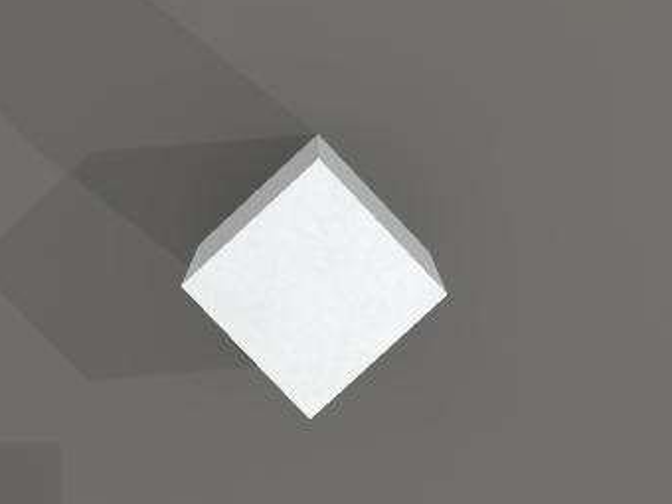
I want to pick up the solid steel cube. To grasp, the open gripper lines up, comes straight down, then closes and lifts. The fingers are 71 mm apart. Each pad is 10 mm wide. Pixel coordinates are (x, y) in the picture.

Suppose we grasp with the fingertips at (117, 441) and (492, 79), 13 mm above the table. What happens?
It's held firmly, and lifts cleanly.
